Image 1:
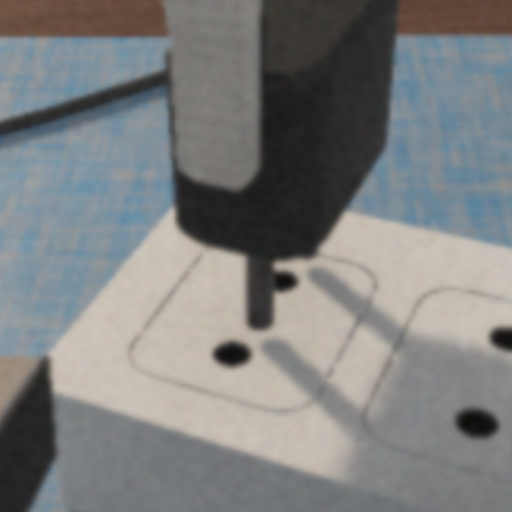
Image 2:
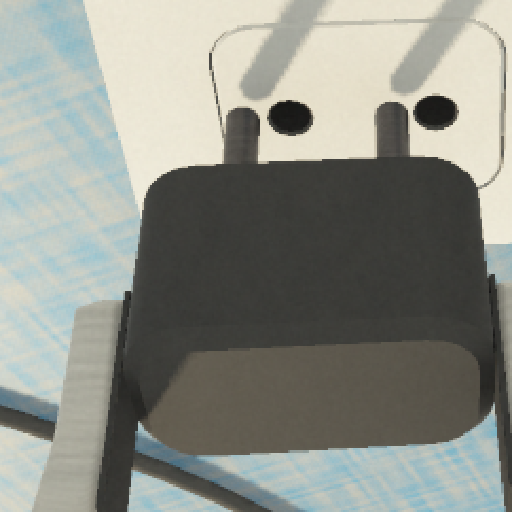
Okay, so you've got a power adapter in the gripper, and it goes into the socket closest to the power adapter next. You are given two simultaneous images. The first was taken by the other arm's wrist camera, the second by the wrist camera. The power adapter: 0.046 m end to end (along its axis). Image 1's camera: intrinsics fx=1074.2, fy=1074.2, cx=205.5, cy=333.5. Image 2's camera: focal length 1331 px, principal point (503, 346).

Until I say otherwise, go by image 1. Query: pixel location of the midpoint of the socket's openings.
(257, 316)
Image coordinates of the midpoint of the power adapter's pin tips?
(283, 288)
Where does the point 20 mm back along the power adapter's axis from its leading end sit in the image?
(285, 178)
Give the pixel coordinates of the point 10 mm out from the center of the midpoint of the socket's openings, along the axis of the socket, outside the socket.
(257, 264)
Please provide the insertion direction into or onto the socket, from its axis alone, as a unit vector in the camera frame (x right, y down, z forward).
[0.03, 0.76, 0.65]
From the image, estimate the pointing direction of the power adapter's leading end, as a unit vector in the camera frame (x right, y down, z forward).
[0.03, 0.76, 0.65]
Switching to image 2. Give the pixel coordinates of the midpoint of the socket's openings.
(363, 115)
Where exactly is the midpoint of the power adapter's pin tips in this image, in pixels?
(317, 114)
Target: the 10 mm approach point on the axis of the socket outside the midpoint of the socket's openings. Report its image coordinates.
(364, 167)
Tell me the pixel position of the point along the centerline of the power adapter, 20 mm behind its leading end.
(316, 226)
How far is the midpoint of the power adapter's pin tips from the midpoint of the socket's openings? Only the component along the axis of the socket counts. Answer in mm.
1.9 mm
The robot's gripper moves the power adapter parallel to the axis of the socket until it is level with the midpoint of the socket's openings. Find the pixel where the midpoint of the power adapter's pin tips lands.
(317, 104)
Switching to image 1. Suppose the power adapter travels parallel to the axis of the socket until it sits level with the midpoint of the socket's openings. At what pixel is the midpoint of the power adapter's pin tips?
(283, 297)
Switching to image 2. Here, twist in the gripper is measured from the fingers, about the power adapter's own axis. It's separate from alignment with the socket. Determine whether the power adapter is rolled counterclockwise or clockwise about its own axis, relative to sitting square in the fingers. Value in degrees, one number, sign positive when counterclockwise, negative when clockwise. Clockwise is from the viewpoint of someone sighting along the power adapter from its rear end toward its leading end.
0
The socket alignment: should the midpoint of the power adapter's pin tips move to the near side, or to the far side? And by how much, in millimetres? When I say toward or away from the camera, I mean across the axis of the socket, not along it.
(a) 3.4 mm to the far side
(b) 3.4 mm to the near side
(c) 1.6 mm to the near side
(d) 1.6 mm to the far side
d
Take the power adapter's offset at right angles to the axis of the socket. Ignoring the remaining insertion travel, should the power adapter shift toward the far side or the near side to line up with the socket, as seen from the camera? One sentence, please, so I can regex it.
It should shift toward the far side.
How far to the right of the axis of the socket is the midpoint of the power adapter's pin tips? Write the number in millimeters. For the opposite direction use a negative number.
-5.9
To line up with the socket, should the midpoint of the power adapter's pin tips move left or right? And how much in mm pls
5.9 mm right
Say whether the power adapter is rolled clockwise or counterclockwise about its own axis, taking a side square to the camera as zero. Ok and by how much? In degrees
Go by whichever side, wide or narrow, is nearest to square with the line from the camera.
6° counterclockwise
